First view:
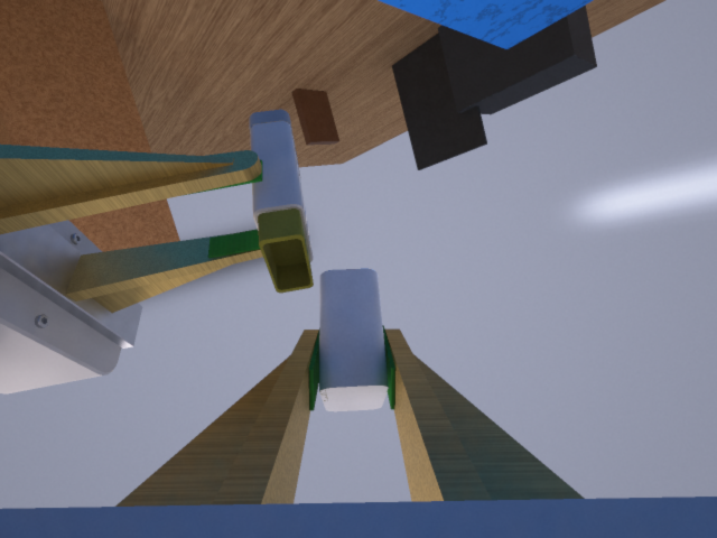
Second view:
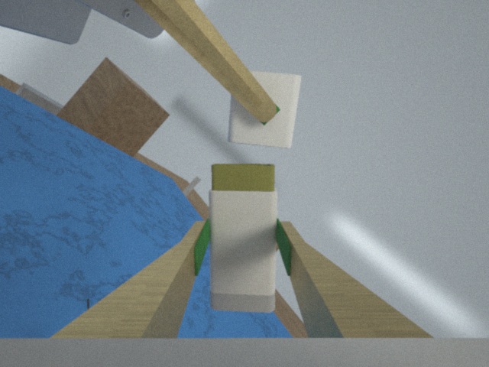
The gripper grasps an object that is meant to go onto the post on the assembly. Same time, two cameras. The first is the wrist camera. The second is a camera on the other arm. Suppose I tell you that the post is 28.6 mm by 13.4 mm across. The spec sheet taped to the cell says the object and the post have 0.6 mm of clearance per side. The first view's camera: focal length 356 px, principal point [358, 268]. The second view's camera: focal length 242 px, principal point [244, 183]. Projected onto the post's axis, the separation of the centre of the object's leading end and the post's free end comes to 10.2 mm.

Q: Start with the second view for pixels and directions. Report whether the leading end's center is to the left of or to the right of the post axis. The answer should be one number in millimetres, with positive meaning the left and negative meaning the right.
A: -8
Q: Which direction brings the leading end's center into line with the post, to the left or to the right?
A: Left
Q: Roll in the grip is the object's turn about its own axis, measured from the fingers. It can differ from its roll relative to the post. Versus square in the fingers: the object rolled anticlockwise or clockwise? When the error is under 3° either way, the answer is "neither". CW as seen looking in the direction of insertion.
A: neither
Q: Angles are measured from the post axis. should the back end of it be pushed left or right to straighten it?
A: left
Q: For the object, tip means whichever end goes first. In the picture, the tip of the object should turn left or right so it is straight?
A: right
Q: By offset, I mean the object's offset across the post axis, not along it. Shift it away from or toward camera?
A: Toward
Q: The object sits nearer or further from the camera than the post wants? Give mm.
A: Further, 18 mm.
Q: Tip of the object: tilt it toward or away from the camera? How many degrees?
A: Toward, 9°
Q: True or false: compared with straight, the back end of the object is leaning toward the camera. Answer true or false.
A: true
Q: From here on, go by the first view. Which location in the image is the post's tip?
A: [288, 266]
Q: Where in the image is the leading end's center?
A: [349, 294]
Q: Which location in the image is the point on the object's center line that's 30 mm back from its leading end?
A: [353, 386]
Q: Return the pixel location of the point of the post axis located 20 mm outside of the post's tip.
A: [294, 319]
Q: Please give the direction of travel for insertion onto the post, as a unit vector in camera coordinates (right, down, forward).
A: [-0.20, -0.78, 0.59]
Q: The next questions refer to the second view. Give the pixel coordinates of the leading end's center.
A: [259, 143]
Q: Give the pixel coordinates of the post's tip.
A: [243, 164]
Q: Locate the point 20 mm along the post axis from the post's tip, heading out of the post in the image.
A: [243, 120]
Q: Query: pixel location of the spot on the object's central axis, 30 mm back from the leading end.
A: [265, 82]
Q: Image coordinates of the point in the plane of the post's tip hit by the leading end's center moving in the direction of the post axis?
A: [258, 162]
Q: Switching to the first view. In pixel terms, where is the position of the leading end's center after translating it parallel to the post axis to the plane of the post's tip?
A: [343, 270]
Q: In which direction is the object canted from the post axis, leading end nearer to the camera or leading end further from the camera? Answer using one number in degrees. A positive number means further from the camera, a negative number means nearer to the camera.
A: -6
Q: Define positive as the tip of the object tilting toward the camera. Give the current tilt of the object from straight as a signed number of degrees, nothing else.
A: 6
